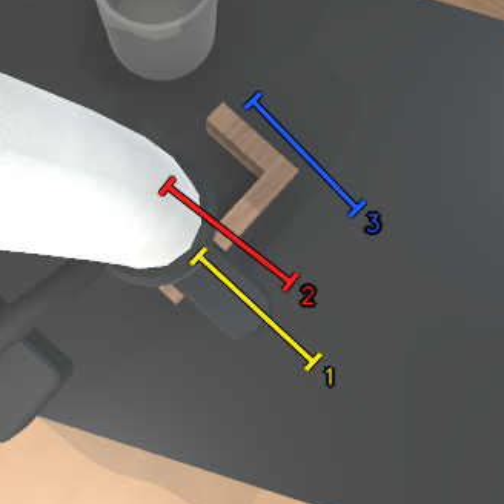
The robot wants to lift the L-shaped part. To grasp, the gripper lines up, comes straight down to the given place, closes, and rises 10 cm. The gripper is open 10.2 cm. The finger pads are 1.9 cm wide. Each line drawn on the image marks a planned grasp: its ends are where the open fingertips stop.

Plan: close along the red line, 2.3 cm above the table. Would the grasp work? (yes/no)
yes
